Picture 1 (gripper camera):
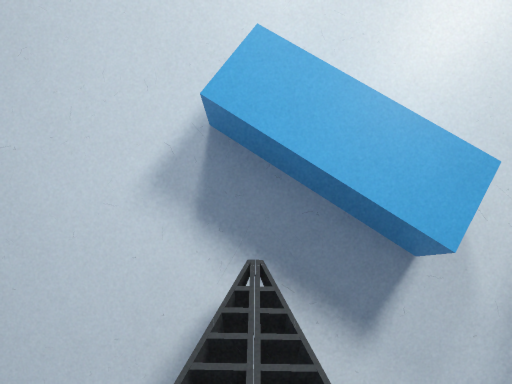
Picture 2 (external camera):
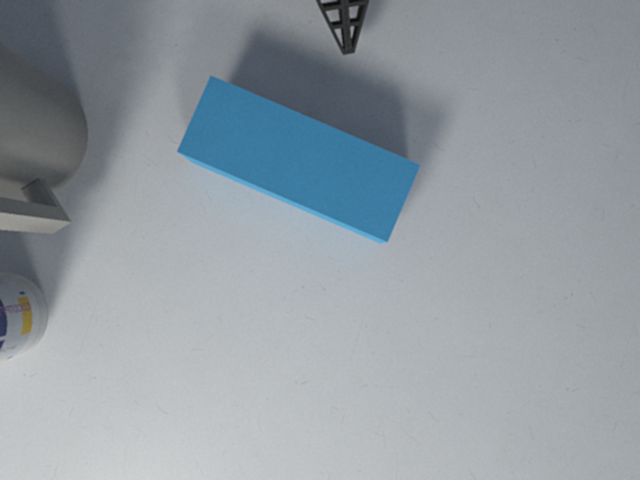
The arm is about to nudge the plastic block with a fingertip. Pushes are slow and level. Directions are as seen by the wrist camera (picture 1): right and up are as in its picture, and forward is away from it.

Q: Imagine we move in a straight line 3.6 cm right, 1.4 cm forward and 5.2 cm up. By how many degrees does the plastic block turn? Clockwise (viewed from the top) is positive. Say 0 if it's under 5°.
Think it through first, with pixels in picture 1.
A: The push goes from (255, 266) to (333, 147).
In picture 1, it goes mostly up.
The center of mass is at (337, 140).
The push's line passes through the center of mass.
Pushing up, through the center of mass, slides it with almost no turn.
Answer: 0
